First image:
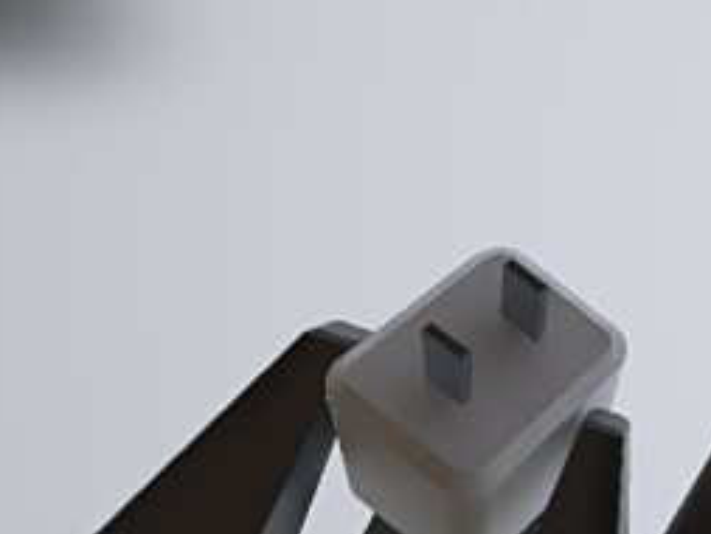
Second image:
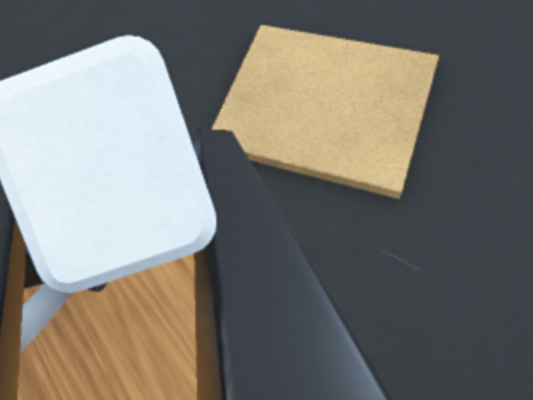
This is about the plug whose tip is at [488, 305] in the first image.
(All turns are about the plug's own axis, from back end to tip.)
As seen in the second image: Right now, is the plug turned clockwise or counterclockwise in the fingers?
counterclockwise

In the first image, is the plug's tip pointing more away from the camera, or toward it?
toward

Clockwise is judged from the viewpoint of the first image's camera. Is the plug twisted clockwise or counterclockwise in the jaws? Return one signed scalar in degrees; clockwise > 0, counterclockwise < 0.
21
